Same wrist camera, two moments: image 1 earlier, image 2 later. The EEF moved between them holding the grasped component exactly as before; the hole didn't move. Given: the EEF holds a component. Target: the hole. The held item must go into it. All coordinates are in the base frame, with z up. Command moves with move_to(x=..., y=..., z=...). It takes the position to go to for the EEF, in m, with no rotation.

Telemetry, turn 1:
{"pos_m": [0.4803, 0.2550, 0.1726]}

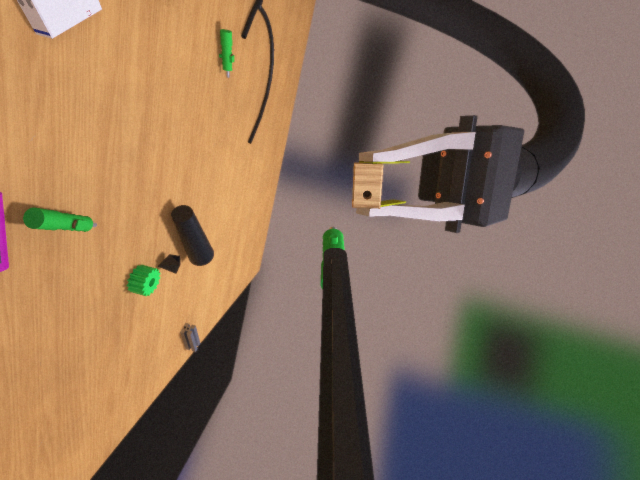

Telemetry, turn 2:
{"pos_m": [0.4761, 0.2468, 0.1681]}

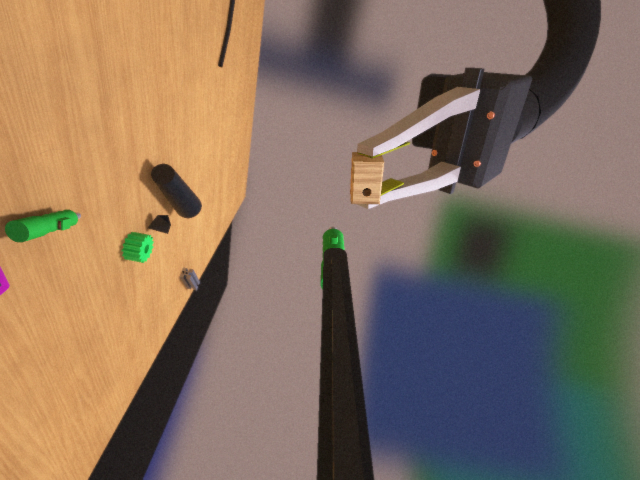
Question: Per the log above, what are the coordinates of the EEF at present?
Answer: [0.4761, 0.2468, 0.1681]
